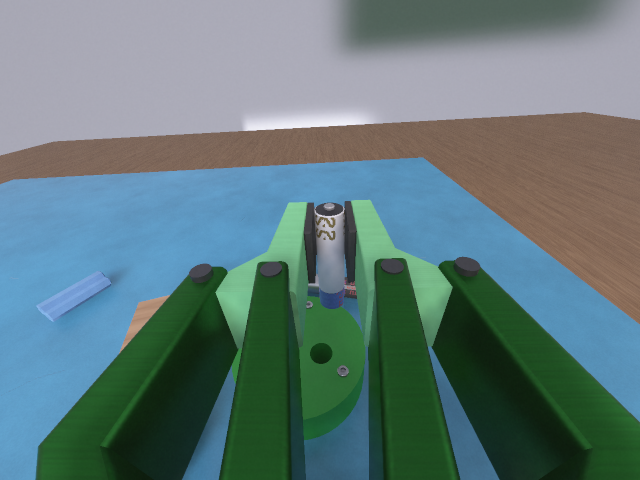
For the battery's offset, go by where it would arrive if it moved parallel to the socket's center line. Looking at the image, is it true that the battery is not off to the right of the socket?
No
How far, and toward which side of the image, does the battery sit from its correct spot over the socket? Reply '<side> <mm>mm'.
right 6.2mm
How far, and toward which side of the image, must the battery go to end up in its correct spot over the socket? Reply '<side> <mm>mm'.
left 6.2mm
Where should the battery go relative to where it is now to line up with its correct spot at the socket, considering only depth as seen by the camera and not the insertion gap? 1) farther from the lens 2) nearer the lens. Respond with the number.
2
